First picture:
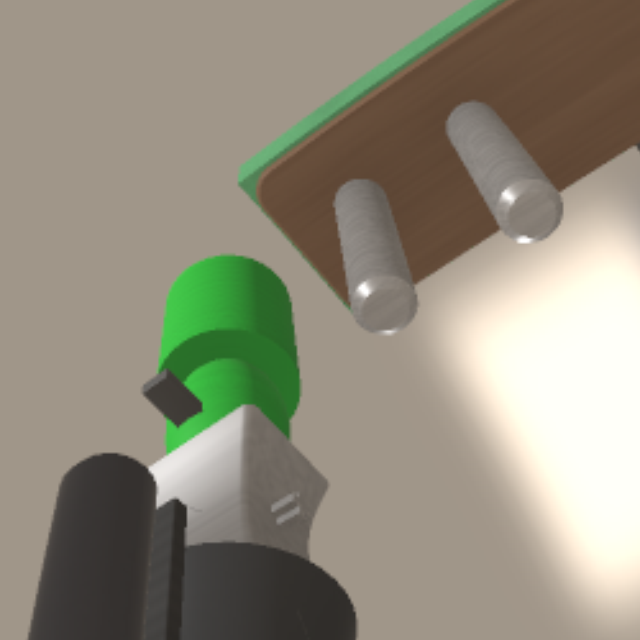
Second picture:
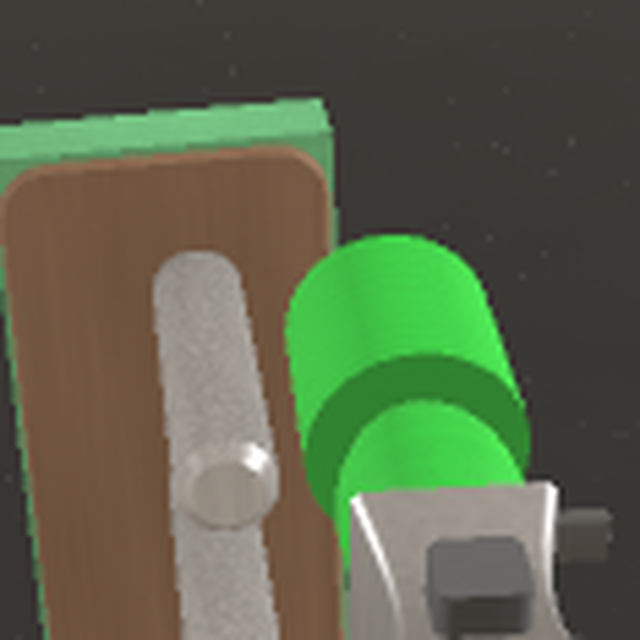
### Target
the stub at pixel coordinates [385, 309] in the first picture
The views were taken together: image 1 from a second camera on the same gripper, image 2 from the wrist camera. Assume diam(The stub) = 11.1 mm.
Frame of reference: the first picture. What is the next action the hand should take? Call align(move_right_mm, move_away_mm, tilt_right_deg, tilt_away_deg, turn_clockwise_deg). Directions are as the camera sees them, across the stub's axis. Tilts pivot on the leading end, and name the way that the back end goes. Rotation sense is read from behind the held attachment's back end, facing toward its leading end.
align(25.3, 2.9, -2, -1, 0)

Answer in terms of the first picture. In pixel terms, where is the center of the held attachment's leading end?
(228, 310)

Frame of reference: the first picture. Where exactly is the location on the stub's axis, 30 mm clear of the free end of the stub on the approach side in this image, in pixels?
(407, 412)

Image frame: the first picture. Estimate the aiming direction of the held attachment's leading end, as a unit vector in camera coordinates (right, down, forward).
[0.00, -0.68, 0.73]

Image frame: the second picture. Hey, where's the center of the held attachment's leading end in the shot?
(387, 326)

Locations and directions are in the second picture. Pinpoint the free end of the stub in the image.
(228, 494)

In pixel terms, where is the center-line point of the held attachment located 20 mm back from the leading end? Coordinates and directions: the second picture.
(413, 432)

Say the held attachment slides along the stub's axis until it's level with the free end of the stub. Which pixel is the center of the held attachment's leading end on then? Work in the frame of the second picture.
(383, 315)

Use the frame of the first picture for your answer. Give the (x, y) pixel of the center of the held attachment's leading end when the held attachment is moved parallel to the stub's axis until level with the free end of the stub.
(229, 303)
